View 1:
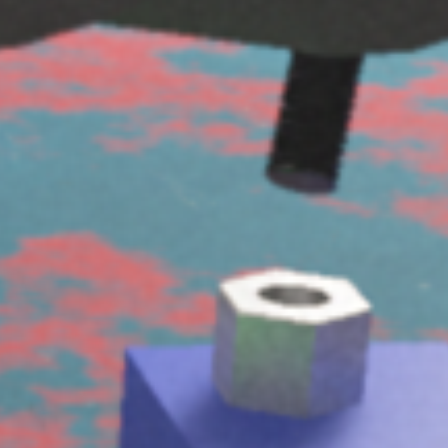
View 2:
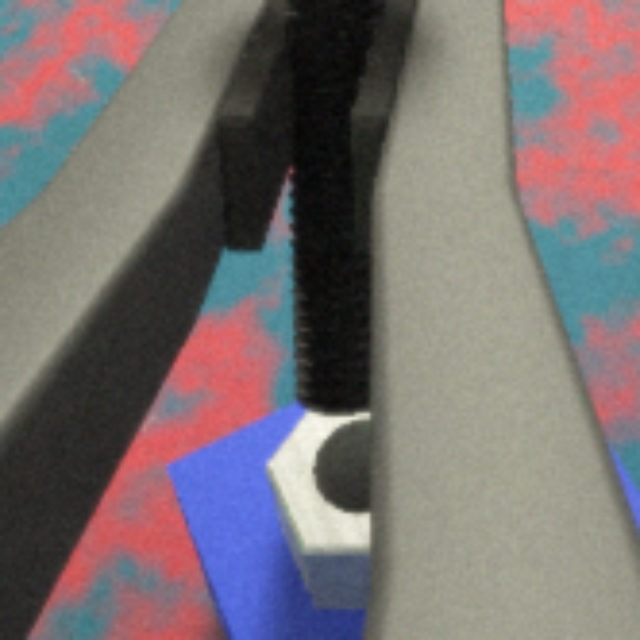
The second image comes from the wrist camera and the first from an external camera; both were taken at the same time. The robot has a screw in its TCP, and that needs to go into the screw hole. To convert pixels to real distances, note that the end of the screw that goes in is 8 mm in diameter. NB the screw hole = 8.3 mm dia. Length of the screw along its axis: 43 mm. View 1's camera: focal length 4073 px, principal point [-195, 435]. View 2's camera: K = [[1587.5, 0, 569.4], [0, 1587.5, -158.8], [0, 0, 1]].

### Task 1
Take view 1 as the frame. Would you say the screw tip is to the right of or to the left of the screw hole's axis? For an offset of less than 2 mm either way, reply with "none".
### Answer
none

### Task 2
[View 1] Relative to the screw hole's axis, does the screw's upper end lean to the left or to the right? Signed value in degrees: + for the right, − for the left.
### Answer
7

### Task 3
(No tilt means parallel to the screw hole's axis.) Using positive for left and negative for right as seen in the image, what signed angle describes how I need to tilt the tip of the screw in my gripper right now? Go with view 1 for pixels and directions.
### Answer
-7°

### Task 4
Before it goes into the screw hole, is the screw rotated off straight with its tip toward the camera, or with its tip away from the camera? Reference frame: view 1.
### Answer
It's rotated with its tip toward the camera.

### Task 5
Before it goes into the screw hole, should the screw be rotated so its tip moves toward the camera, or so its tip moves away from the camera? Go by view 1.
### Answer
It should be rotated so its tip moves away from the camera.

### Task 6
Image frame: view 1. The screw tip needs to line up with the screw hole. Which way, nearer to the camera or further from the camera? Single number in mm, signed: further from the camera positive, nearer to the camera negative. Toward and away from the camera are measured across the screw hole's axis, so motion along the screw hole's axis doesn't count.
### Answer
0.6

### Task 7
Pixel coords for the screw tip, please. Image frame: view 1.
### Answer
[300, 183]

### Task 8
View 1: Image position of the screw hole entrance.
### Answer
[294, 295]

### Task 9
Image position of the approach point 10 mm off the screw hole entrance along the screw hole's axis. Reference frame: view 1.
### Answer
[302, 204]

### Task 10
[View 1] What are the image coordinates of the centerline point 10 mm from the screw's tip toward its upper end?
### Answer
[319, 92]

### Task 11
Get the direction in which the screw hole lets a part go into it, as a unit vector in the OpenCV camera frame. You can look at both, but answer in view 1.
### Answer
[-0.04, 0.93, 0.36]

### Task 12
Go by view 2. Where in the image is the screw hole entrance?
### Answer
[363, 465]

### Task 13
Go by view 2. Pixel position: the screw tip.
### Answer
[345, 394]

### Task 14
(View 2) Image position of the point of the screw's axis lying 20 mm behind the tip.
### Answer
[339, 144]

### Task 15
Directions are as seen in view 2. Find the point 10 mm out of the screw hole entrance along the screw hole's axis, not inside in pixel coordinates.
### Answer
[352, 402]

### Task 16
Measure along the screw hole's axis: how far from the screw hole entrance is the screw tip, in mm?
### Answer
12.4 mm

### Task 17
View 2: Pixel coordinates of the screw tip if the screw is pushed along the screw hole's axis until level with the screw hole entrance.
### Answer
[359, 472]

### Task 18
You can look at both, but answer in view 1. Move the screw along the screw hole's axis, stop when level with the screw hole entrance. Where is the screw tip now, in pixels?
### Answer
[290, 297]
